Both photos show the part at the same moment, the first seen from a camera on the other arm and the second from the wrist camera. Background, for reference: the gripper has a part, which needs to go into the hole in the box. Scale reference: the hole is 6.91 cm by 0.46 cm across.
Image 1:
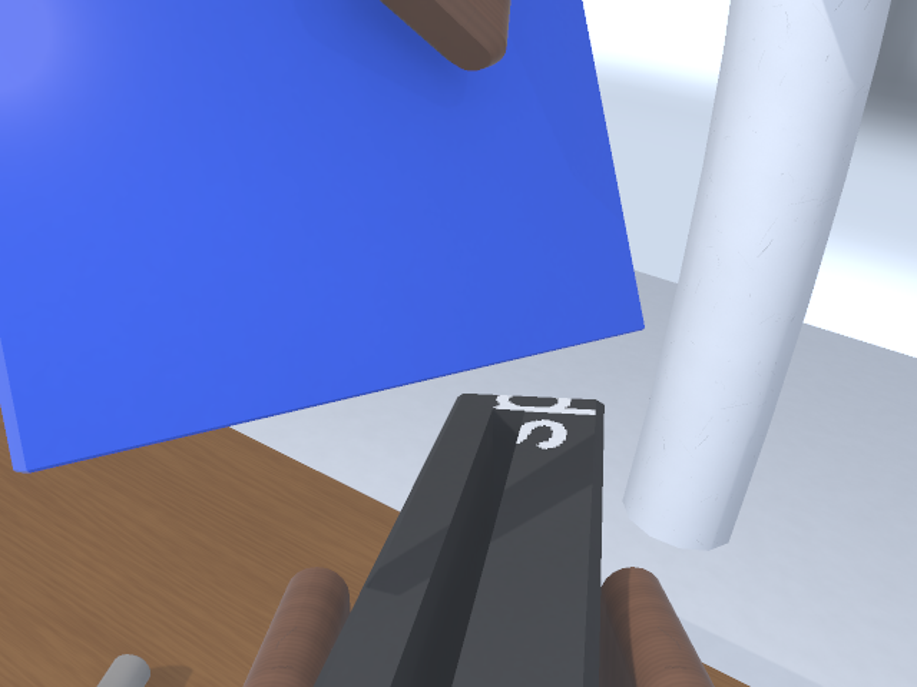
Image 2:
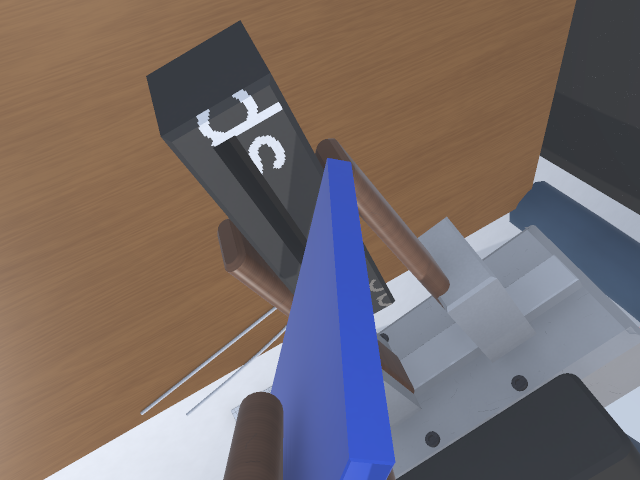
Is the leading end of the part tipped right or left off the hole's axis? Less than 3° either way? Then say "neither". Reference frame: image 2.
right

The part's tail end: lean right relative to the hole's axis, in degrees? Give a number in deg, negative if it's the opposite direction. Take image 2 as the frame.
-15

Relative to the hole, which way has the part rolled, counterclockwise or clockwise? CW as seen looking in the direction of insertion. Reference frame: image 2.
clockwise

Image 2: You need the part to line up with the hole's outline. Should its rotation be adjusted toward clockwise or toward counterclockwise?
It should be adjusted toward counterclockwise.

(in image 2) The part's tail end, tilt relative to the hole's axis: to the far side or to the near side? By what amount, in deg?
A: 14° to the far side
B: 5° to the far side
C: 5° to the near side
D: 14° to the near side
D

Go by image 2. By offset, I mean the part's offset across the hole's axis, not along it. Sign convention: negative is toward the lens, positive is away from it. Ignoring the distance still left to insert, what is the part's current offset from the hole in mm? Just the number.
-1.5

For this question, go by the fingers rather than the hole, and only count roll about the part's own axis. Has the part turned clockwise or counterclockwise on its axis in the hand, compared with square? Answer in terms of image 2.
clockwise

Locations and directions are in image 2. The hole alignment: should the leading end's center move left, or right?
right

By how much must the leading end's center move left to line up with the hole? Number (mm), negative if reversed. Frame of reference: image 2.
-4.6

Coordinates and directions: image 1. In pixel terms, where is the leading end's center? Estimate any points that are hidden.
(420, 380)

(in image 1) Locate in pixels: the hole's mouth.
(465, 547)

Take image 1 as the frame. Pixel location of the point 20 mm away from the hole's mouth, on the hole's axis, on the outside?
(460, 356)

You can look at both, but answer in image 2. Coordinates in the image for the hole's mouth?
(299, 246)

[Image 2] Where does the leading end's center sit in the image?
(301, 306)

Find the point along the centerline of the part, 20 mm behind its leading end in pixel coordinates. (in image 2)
(300, 385)

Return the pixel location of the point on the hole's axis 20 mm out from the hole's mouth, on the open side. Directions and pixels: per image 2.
(329, 313)

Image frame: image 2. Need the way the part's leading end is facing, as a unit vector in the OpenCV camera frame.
[-0.02, -0.59, 0.80]

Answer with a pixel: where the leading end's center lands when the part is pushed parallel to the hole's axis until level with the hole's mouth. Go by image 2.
(278, 250)

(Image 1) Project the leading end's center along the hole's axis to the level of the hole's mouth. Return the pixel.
(427, 531)
